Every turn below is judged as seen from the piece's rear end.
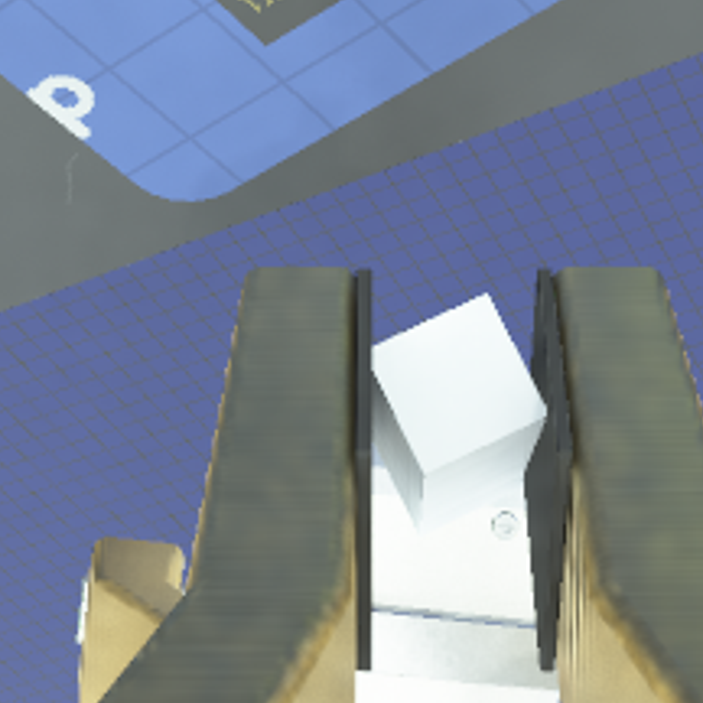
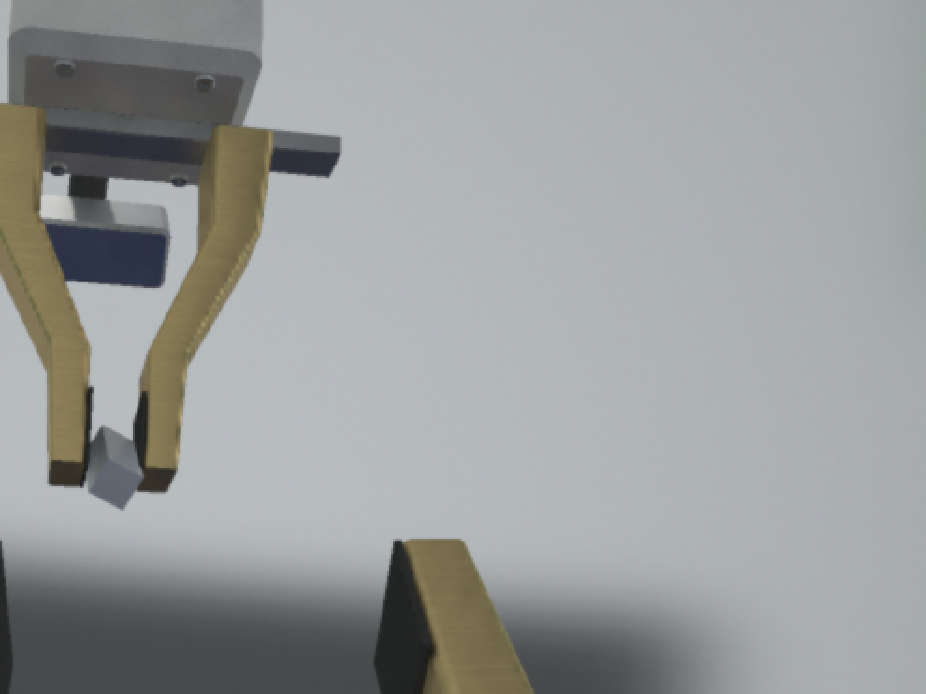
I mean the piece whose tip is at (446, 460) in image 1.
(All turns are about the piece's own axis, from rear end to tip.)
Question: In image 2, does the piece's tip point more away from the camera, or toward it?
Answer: toward

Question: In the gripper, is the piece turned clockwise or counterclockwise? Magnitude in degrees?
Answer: 25° counterclockwise
